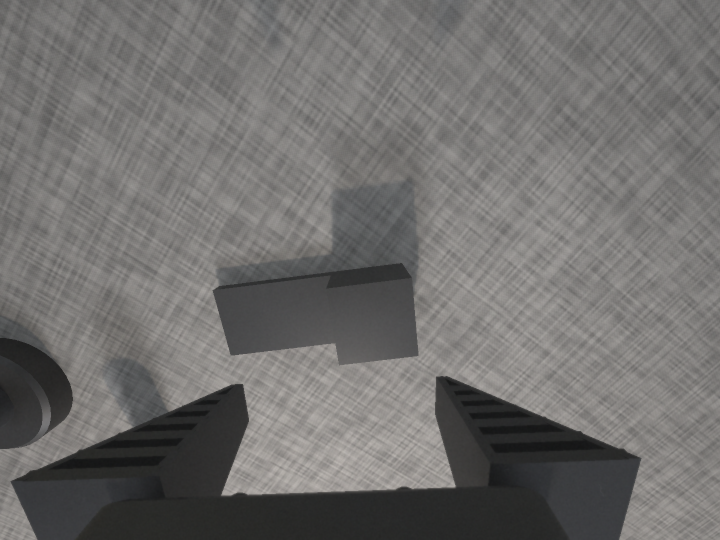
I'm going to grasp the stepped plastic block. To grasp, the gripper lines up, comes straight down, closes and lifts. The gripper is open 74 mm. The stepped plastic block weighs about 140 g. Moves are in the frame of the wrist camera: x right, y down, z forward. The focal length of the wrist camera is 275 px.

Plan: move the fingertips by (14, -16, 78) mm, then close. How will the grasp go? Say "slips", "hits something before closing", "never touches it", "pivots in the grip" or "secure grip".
secure grip
